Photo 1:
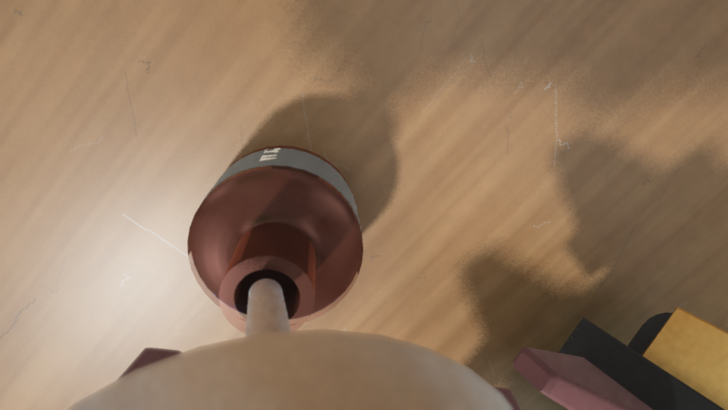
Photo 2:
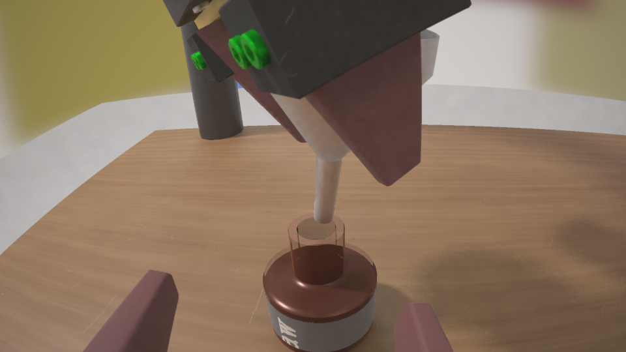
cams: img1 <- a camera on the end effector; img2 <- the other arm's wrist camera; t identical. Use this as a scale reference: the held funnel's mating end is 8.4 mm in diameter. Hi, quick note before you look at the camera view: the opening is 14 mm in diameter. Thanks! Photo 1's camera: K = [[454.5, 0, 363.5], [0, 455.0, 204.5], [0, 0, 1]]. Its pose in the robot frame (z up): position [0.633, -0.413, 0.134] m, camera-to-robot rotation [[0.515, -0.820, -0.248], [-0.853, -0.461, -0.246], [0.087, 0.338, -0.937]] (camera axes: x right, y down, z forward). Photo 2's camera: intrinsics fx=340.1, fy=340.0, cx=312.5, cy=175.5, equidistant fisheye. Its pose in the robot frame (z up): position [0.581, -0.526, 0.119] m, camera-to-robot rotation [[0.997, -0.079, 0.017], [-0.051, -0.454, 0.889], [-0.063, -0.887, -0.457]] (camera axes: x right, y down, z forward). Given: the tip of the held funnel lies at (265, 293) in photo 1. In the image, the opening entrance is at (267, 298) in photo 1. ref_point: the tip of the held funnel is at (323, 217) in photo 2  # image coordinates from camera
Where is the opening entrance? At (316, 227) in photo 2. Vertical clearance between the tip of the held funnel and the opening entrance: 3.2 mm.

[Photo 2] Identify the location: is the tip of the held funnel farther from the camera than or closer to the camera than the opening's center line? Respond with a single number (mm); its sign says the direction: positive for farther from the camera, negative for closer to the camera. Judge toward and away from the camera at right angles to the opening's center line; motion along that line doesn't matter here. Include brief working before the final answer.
Photo 2: tip at (323, 217), opening at (316, 227)
Photo 1: tip at (265, 293), opening at (267, 298)
Let g be the gap along the axis, d the offset away from photo 2's camera, and s the offset to the right in photo 2
s ≈ 2.7 mm
In photo 2 it looks 3.4 mm out along the axis: 0.81 g + 0.59 d - 0.01 s = 3.4
In photo 1 it looks -0.5 mm across the axis (right is positive): -0.95 d + 0.32 s = -0.5
Solving: g = 3.2 mm, d = 1.4 mm
Answer: +1.4

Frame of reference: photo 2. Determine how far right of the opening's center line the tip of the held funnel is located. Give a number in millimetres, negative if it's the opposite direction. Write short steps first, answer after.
Tip at (323, 217), opening at (316, 227)
Gap along the axis ≈ 3.2 mm
Pushed straight in, it lands at (323, 224)
Its miss has a component of 7.7 px right
Scale that way ≈ 2.82 px/mm
Offset = 7.7 / 2.82 = 2.7 mm
Answer: +2.7

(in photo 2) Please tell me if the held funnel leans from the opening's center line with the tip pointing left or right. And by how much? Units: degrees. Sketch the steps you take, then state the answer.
Tip at (323, 217)
30 mm back along its center line: (331, 141)
If it were straight, that would be at (318, 137)
The difference has a component of 11.9 px right
At about 3.26 px/mm, that's 11.9 / 3.26 = 3.7 mm
Its rear end leans asin(3.7 / 30) = 7° that way, so its tip points left
Answer: Left, 7°

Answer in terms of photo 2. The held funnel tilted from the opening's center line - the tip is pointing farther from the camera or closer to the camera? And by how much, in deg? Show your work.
Tip at (323, 217)
30 mm back along its center line: (331, 141)
If it were straight, that would be at (318, 137)
The difference has a component of 3.4 px closer to the camera
At about 1.18 px/mm, that's 3.4 / 1.18 = 2.9 mm
Its rear end leans asin(2.9 / 30) = 6° that way, so its tip points farther from the camera
Answer: Farther, 6°
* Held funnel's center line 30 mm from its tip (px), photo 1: (272, 391)
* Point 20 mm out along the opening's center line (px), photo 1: (254, 360)
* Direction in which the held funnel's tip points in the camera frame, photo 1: [-0.23, -0.28, 0.93]
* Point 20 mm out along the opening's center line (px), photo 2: (312, 177)
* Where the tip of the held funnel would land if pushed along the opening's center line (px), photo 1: (267, 285)
